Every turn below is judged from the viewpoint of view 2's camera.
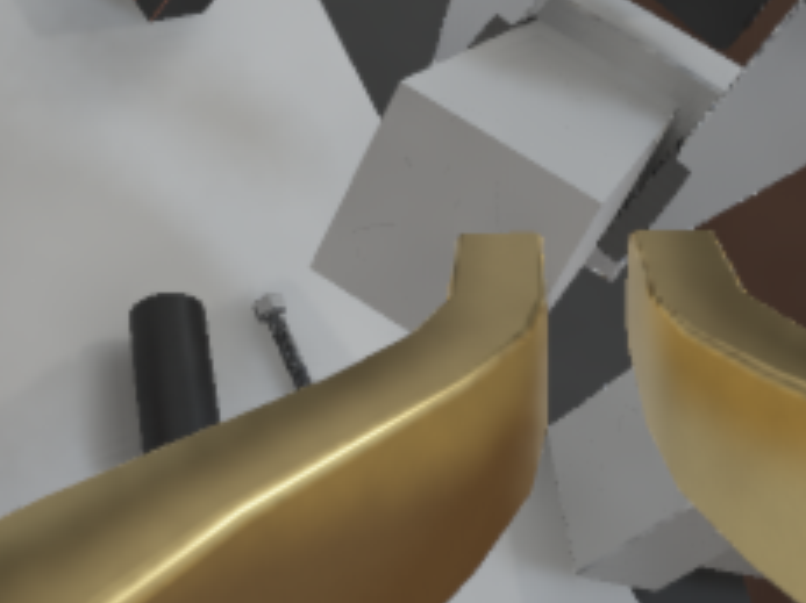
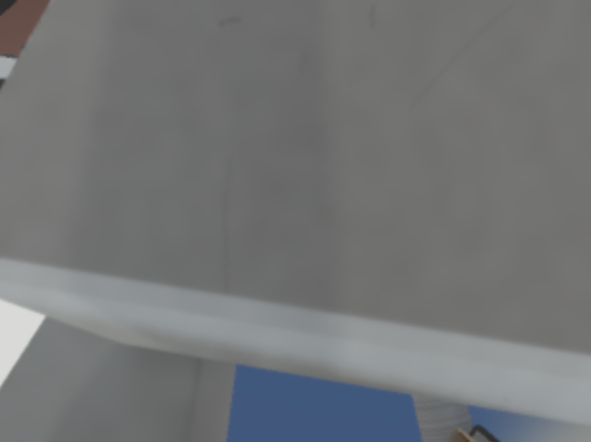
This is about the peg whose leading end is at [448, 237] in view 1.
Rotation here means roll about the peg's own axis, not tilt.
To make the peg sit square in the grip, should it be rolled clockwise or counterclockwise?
Counterclockwise
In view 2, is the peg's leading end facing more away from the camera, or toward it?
Away
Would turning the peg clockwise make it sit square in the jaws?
No
